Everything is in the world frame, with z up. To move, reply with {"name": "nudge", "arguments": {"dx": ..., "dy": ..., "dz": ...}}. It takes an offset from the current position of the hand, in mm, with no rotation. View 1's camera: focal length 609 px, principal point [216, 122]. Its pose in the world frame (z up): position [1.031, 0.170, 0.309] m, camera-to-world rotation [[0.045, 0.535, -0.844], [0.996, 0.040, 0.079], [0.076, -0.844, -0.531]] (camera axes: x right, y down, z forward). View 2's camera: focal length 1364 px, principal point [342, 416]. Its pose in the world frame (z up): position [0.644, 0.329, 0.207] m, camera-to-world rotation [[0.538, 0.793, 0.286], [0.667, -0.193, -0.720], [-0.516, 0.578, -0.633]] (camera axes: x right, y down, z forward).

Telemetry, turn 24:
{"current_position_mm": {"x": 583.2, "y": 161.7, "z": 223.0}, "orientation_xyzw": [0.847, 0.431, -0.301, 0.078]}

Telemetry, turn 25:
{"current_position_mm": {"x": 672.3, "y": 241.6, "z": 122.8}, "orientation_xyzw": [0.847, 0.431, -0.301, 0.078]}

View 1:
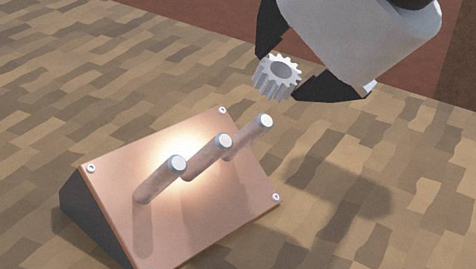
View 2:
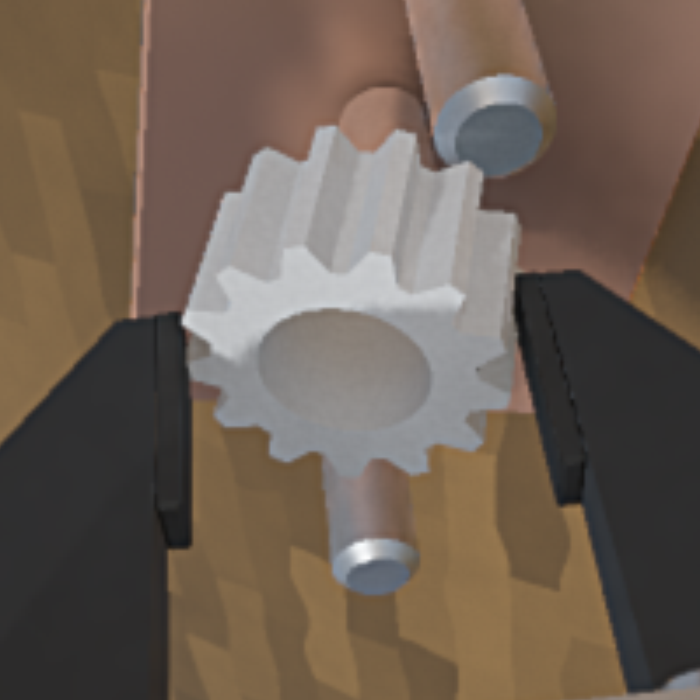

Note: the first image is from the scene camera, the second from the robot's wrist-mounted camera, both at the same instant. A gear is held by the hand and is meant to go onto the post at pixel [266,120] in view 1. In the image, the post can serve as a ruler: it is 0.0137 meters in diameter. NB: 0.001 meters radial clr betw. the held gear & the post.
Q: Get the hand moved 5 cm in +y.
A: {"name": "nudge", "arguments": {"dx": 0.0, "dy": 50.0, "dz": 0.0}}

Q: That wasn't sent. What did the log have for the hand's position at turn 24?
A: {"x": 583.2, "y": 161.7, "z": 223.0}

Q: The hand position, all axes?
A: {"x": 672.3, "y": 241.6, "z": 122.8}

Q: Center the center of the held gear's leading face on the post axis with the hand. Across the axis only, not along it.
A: {"name": "nudge", "arguments": {"dx": 11.1, "dy": 7.8, "dz": -9.8}}
